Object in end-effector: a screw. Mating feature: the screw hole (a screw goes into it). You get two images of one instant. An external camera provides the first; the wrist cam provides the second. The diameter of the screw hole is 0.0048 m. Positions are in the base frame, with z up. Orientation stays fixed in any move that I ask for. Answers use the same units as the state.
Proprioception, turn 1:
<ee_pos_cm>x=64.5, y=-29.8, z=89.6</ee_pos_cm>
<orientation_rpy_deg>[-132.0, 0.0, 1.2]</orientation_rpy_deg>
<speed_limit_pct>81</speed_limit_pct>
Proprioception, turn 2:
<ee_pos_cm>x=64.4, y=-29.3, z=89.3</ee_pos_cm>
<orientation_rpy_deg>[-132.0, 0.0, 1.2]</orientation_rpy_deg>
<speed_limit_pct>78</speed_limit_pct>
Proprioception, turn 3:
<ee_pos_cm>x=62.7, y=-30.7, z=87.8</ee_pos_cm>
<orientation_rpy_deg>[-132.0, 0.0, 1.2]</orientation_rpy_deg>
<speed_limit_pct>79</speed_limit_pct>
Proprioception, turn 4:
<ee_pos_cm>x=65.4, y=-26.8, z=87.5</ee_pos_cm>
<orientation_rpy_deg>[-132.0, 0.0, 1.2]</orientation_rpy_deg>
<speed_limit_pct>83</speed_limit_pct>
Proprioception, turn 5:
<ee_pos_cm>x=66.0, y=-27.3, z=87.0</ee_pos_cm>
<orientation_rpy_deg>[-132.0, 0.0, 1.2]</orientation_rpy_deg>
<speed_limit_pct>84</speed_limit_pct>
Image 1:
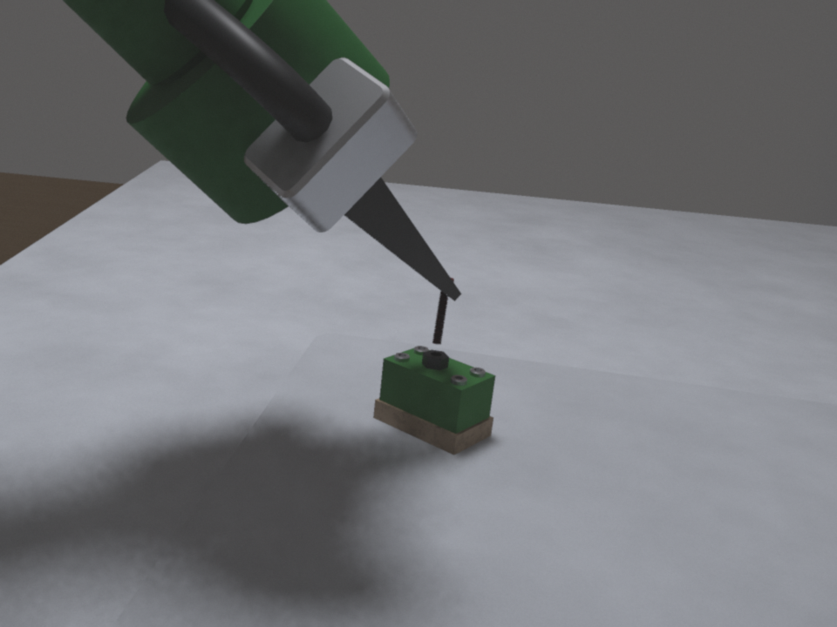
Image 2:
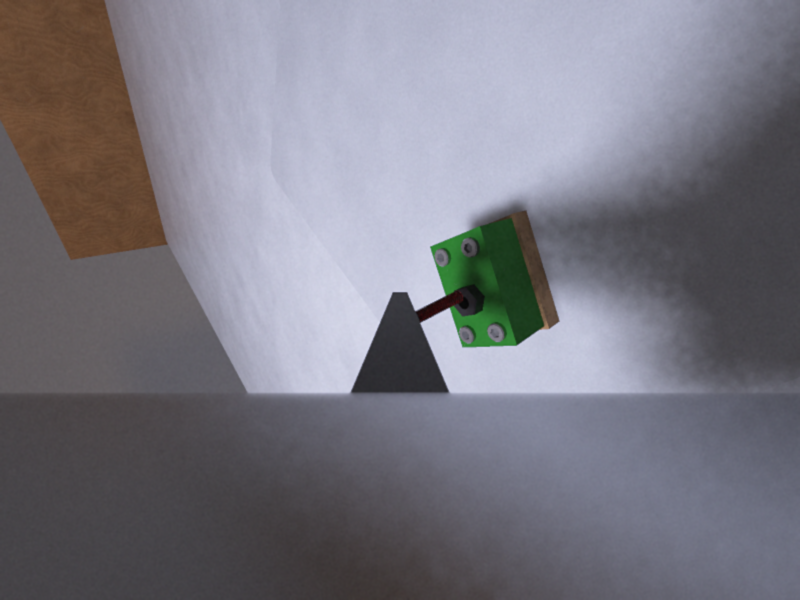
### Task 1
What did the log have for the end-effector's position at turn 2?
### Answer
x=64.4, y=-29.3, z=89.3
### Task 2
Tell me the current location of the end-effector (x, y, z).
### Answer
x=66.0, y=-27.3, z=87.0
